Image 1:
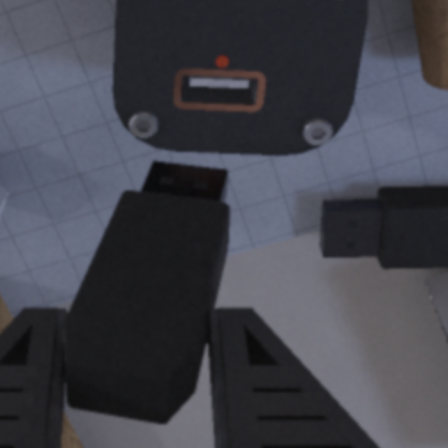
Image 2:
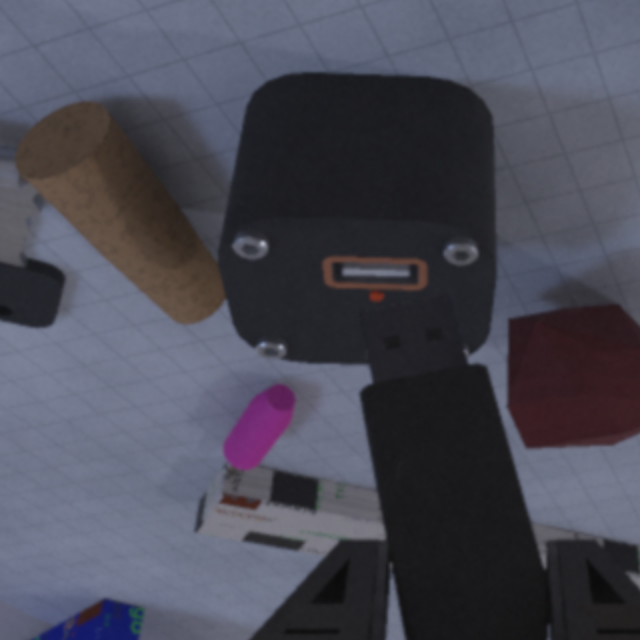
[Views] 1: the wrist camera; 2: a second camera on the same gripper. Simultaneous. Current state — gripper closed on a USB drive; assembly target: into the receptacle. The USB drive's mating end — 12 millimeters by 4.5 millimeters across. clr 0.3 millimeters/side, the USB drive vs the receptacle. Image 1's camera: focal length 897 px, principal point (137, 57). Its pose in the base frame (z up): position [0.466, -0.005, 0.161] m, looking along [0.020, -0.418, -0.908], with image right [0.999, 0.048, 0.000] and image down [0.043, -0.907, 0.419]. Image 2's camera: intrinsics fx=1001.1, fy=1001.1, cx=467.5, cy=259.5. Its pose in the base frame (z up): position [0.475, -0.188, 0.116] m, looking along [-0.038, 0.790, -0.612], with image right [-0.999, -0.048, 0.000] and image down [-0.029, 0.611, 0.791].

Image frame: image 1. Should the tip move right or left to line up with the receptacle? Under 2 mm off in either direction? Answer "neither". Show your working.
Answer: Tip at (190, 176), receptacle at (219, 90)
Gap along the axis ≈ 12.7 mm
Pushed straight in, it lands at (186, 135)
Its miss has a component of 39.1 px left
Scale that way ≈ 6.0 px/mm
Offset = 39.1 / 6.0 = 6.5 mm
Answer: right
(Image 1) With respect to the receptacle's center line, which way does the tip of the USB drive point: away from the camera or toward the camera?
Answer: away
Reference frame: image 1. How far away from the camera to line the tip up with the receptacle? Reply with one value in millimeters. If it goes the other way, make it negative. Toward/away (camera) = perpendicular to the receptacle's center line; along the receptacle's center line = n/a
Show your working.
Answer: Image 1: tip at (190, 176), receptacle at (219, 90)
Image 2: tip at (405, 311), receptacle at (375, 273)
Let g be the gap along the axis, d the offset away from image 1's camera, and s the offset to the right in image 1
s ≈ -6.5 mm
In image 1 it looks 12.4 mm out along the axis: 0.46 g + 0.89 d + 0.04 s = 12.4
In image 2 it looks 4.7 mm out along the axis: 0.8 g - 0.58 d + 0.16 s = 4.7
Solving: g = 12.7 mm, d = 7.6 mm
Answer: -7.6
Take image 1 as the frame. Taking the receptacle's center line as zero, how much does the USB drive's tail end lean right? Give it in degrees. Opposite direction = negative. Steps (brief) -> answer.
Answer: Tip at (190, 176)
30 mm back along its center line: (148, 299)
If it were straight, that would be at (202, 305)
The difference has a component of 52.6 px left
At about 7.93 px/mm, that's 52.6 / 7.93 = 6.6 mm
Its tail end leans asin(6.6 / 30) = 13° that way, so its tip points right
Answer: -13
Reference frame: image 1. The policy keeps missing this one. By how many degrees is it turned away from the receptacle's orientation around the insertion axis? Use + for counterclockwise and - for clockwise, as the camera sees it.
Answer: 3°
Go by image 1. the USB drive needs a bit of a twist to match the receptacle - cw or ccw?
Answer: cw
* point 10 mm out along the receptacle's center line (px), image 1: (224, 119)
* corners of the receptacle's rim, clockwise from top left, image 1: (182, 74), (259, 78), (255, 105), (180, 102)
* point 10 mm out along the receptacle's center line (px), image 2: (371, 330)
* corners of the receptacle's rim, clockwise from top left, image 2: (330, 261), (419, 263), (418, 285), (332, 282)
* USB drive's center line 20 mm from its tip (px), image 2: (437, 447)
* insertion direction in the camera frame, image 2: [0.00, -0.79, 0.61]
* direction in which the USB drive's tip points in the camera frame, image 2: [-0.23, -0.78, 0.59]
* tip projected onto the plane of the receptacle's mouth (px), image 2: (409, 236)
